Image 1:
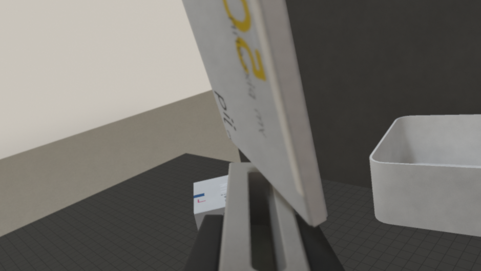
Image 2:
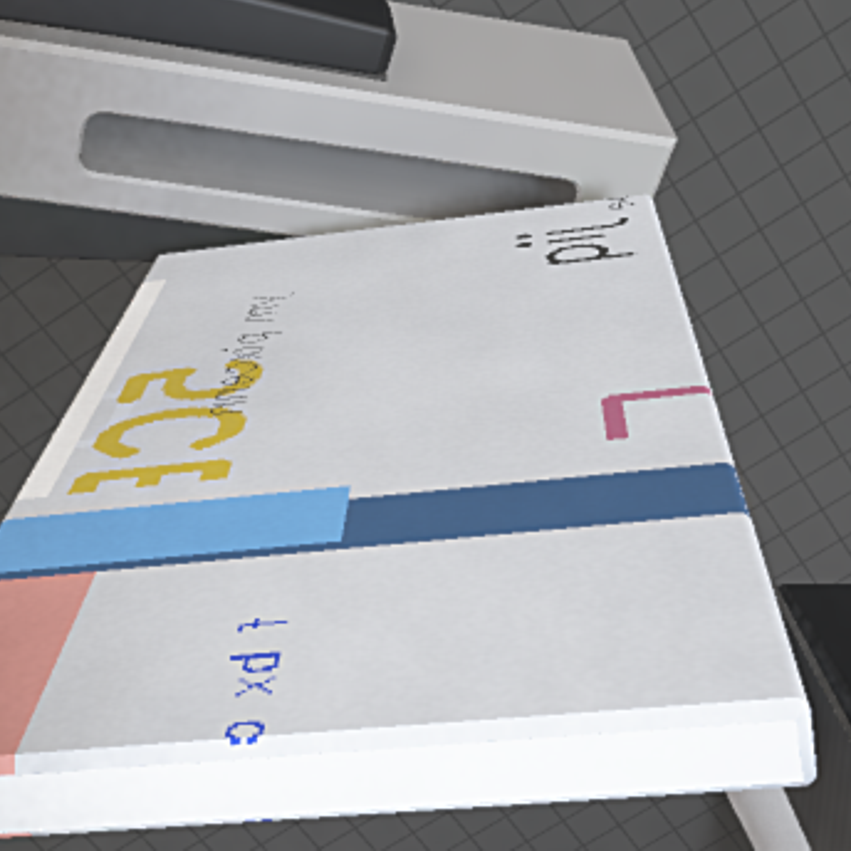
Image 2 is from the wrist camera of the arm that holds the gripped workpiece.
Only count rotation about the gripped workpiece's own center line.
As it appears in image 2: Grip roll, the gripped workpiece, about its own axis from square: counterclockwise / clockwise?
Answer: Counterclockwise
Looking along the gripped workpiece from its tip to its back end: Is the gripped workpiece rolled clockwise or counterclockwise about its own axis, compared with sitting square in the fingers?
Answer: Clockwise
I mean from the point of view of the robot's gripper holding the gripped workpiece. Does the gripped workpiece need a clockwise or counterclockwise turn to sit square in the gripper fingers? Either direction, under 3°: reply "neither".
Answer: Clockwise
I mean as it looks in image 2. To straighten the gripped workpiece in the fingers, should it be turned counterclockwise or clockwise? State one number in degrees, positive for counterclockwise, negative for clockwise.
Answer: -10
